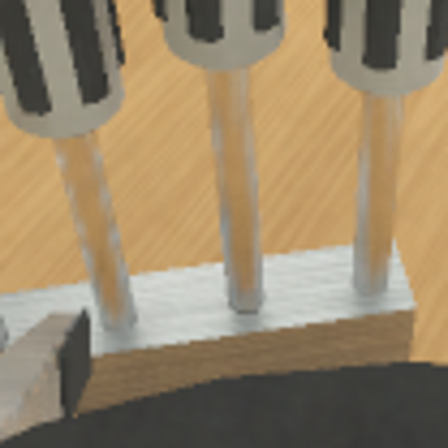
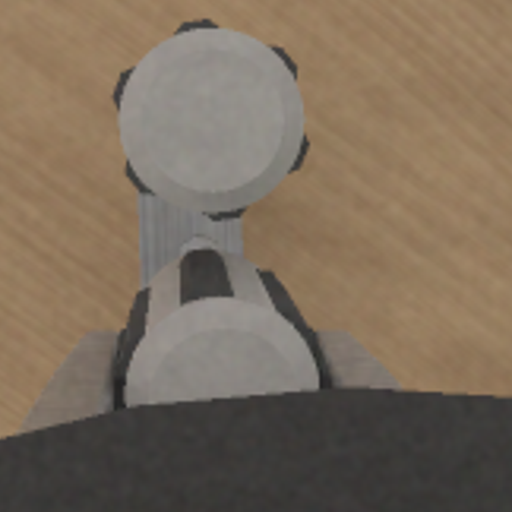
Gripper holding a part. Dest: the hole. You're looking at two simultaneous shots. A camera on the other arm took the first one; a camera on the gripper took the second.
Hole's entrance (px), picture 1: [246, 300]
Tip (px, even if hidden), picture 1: [246, 300]
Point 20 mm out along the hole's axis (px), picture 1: [242, 251]
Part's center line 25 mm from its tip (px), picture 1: [241, 237]
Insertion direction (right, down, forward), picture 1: [0.03, 0.66, 0.75]
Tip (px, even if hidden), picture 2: [199, 253]
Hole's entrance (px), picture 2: [199, 253]
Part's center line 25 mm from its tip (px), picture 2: [201, 268]
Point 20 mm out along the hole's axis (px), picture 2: [201, 265]
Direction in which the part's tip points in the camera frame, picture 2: [-0.02, -0.15, 0.99]
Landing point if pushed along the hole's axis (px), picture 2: [199, 253]
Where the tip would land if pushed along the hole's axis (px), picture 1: [246, 300]
